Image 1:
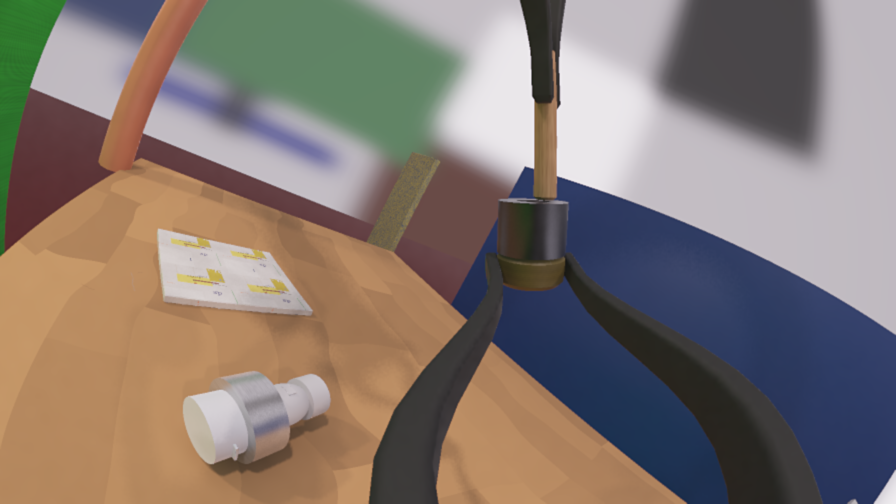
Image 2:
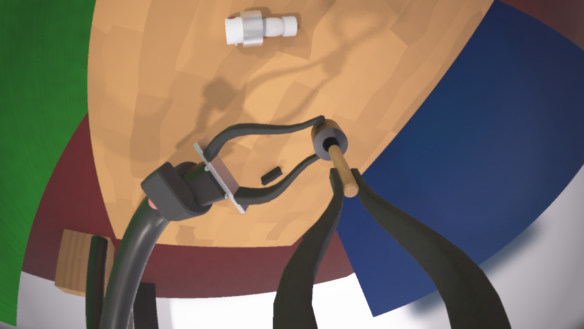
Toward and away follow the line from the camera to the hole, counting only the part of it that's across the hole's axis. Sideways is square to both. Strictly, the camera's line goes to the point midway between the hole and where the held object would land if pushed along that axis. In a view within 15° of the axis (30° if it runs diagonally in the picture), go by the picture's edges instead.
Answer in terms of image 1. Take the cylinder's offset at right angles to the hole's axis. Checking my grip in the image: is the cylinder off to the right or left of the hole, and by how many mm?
Right, 4 mm
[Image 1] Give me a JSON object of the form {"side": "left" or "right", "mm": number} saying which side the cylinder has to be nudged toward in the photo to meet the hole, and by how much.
{"side": "left", "mm": 4}
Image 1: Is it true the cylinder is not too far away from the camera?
No
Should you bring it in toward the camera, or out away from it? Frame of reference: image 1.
In toward the camera
